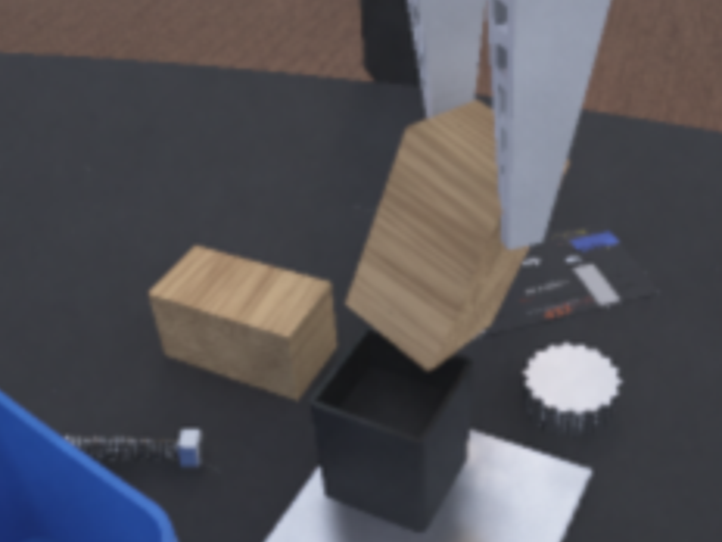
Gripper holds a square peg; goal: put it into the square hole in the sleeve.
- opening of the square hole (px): (392, 380)
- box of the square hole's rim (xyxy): [314, 329, 468, 438]
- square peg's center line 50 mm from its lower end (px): (477, 178)
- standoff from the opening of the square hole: 15.5 mm
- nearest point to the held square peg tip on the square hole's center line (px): (391, 342)
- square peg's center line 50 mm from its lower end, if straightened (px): (417, 168)
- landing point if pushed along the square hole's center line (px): (420, 352)

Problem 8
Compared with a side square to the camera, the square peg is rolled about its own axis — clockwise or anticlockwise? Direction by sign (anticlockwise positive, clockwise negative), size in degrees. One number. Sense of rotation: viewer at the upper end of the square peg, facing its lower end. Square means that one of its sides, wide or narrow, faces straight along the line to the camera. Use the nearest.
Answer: -23

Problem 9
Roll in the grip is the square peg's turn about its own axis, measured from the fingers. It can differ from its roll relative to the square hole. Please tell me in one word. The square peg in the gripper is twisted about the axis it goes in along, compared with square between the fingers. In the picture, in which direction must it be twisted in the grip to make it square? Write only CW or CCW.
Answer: CW

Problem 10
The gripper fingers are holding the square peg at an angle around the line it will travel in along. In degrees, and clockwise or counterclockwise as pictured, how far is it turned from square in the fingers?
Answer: 33 degrees, counterclockwise

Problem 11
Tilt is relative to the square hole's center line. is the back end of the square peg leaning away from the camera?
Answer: no

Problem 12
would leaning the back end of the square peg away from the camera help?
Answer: yes

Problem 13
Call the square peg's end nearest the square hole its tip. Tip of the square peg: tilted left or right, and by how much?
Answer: Left by 18°

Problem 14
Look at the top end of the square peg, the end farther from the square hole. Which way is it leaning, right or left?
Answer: Right

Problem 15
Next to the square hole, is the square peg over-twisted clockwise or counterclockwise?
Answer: clockwise

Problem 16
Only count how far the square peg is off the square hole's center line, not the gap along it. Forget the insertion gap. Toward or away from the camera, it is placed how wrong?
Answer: Too far away from the camera

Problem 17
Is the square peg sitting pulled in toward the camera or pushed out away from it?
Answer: Pushed out away from the camera, 11.7 mm.
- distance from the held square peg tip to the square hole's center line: 14.5 mm
